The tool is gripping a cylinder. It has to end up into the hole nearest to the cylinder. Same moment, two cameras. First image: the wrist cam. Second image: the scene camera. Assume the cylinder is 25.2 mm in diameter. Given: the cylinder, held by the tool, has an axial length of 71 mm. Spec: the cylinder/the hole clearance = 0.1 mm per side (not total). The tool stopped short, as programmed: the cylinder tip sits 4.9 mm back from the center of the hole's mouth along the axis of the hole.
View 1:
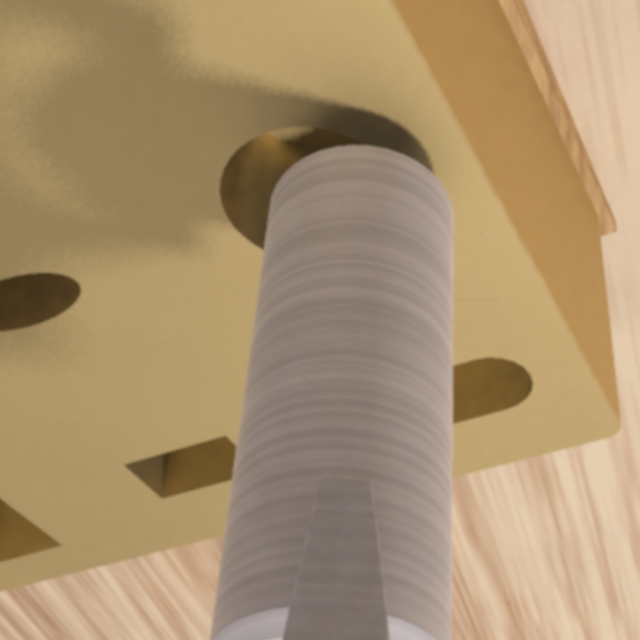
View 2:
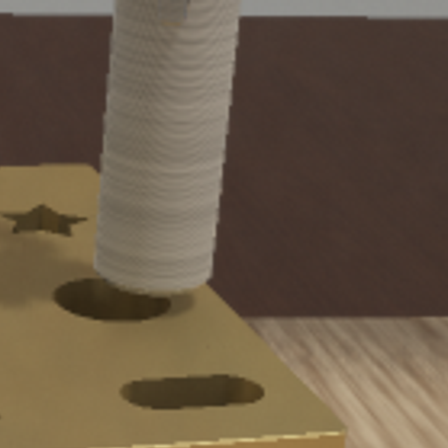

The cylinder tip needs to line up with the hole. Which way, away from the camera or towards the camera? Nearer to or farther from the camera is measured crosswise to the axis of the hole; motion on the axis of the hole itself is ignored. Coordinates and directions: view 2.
Towards
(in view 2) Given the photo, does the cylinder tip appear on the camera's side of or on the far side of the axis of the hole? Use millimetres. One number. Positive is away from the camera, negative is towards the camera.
+2
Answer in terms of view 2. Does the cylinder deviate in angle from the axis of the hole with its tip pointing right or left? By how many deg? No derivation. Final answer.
0 degrees
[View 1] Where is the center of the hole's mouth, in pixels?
[309, 198]
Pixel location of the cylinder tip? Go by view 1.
[362, 208]
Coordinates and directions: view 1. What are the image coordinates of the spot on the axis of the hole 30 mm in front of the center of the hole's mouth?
[293, 359]
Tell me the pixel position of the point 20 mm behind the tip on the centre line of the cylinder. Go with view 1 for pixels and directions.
[354, 315]
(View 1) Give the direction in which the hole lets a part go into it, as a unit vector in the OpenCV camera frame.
[0.02, -0.80, 0.59]
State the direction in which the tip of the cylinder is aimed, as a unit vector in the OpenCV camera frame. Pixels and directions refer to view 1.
[0.02, -0.80, 0.60]
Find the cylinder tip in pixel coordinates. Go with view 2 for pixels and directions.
[151, 277]
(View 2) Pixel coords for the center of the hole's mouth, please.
[111, 299]
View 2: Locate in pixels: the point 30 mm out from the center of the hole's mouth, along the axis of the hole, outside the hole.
[124, 163]
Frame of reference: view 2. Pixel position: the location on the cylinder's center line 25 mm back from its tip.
[162, 163]
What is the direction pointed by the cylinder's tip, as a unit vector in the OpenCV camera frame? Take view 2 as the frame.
[-0.05, 0.84, 0.54]
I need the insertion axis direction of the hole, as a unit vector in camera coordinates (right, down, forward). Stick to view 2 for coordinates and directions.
[-0.05, 0.84, 0.55]
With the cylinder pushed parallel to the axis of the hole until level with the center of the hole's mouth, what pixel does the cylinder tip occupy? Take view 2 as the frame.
[149, 299]
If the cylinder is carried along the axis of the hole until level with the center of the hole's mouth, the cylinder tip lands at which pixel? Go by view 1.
[363, 184]
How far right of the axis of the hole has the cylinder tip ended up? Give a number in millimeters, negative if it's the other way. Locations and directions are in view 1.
+8
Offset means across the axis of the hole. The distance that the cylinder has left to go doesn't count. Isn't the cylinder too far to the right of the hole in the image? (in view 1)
Yes
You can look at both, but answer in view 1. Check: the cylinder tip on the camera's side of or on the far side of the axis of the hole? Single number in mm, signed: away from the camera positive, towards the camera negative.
-4
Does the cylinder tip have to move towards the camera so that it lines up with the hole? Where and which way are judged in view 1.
No
